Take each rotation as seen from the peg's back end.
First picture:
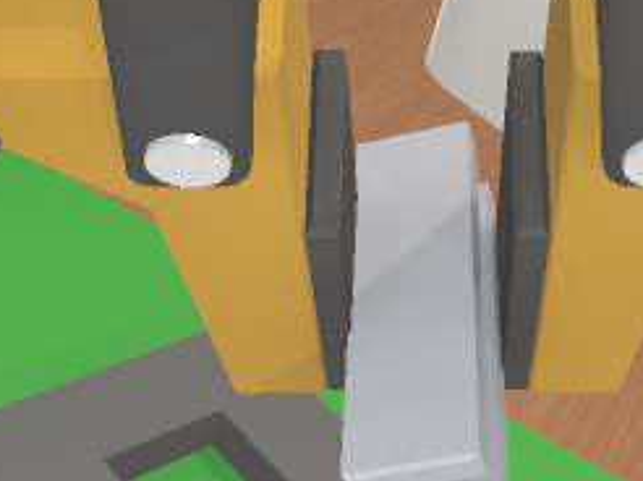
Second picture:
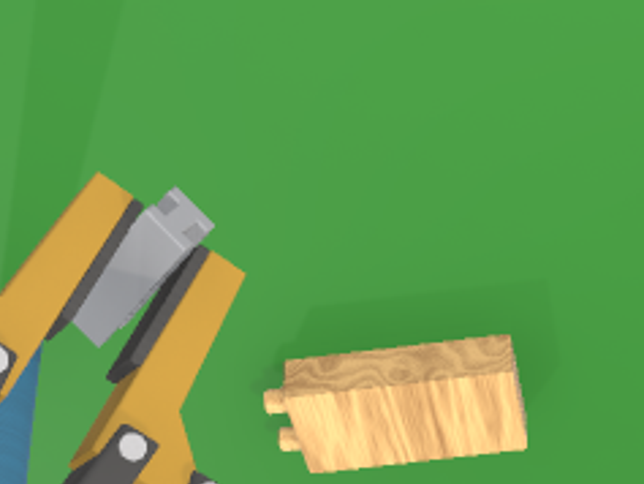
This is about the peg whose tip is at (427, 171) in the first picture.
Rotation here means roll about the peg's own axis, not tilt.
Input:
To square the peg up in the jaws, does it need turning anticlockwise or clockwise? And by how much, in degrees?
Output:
clockwise, 15 degrees
